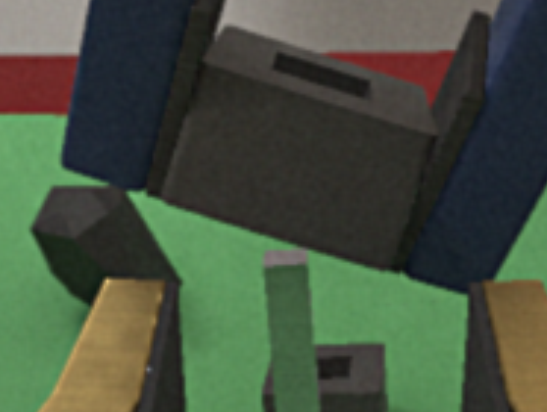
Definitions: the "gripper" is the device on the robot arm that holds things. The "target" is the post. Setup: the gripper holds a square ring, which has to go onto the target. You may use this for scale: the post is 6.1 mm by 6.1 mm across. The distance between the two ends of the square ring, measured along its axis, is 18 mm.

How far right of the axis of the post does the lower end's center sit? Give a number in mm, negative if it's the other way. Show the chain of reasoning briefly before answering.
Lower end at [280, 204], post at [285, 257]
Gap along the axis ≈ 9.2 mm
Pushed straight on, it lands at [285, 267]
Its miss has a component of 1.1 px left
Scale that way ≈ 7.31 px/mm
Offset = 1.1 / 7.31 = 0.2 mm
Answer: -0.2
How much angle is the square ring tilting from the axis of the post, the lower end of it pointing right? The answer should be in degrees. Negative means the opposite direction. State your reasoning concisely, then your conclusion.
Lower end at [280, 204]
10 mm back along its center line: [303, 135]
If it were straight, that would be at [274, 131]
The difference has a component of 28.1 px right
At about 7.61 px/mm, that's 28.1 / 7.61 = 3.7 mm
Its back end leans asin(3.7 / 10) = 22° that way, so its lower end points left
Answer: -22
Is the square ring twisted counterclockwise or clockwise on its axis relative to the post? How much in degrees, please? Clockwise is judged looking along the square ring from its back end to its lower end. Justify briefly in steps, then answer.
Across its lower end, its midline runs from [174, 170] to [385, 236]
Matched to the post, that would run from [174, 170] to [385, 235]
So it's rolled about 2° clockwise
Answer: Clockwise, 2 degrees
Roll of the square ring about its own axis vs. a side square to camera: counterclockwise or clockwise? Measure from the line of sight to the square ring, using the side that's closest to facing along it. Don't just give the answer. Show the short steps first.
Across its lower end, its midline runs from [174, 170] to [385, 236]
Square to the camera, that would run from [175, 168] to [385, 238]
So it's rolled about 3° counterclockwise
Answer: Counterclockwise
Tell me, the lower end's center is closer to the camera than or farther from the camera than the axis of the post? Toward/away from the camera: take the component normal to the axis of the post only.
Closer
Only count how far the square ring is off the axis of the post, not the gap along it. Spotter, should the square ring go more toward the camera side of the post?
No
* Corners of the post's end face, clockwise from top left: [264, 251], [307, 248], [307, 263], [262, 266]
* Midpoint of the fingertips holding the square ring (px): [283, 193]
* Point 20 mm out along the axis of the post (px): [274, 117]
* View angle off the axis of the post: 70 degrees
